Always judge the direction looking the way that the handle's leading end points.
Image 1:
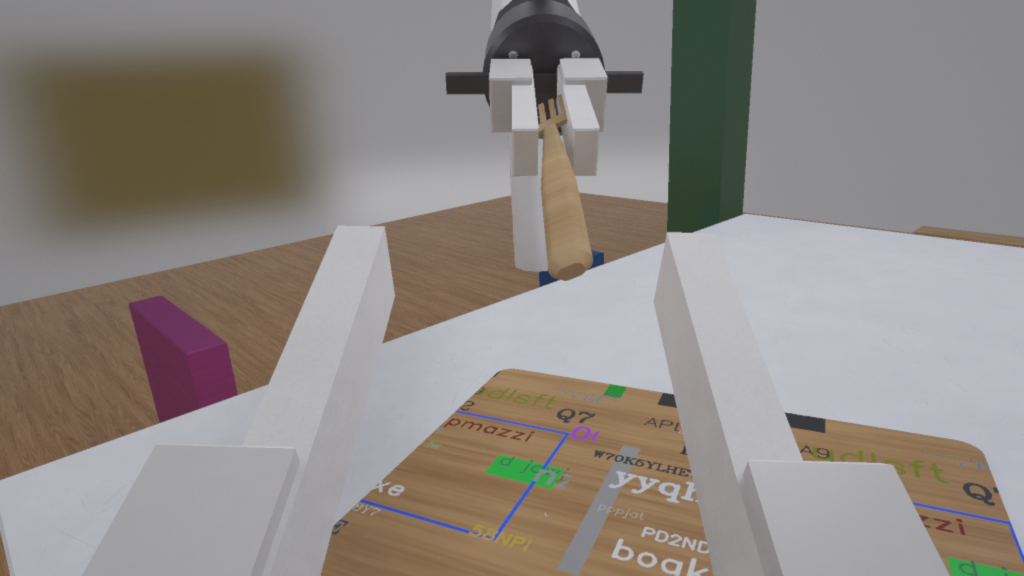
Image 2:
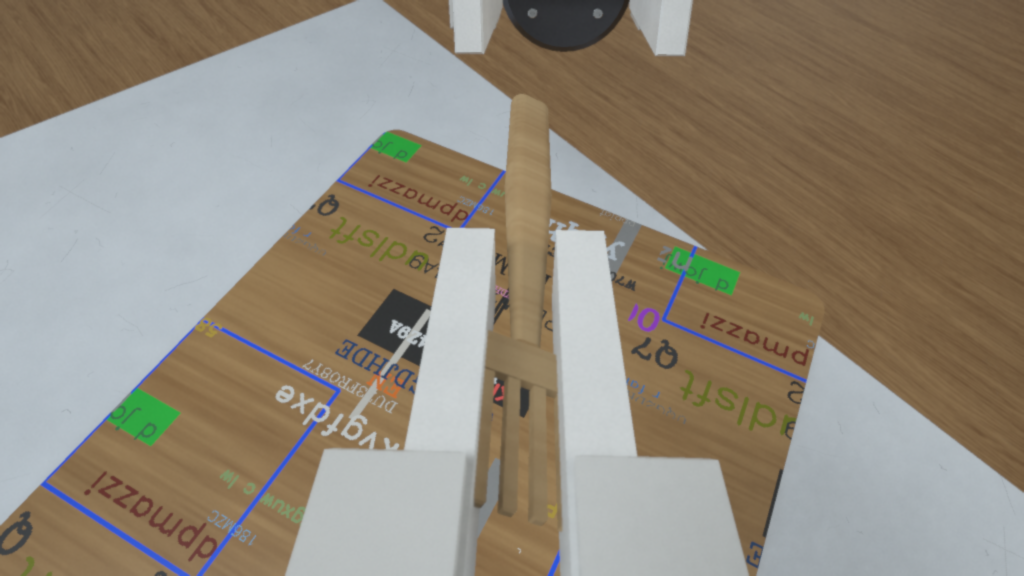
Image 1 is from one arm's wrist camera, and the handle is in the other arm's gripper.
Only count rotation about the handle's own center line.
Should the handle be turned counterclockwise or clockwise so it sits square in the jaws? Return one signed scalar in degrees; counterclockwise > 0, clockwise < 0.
25
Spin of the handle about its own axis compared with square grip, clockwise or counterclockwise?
clockwise
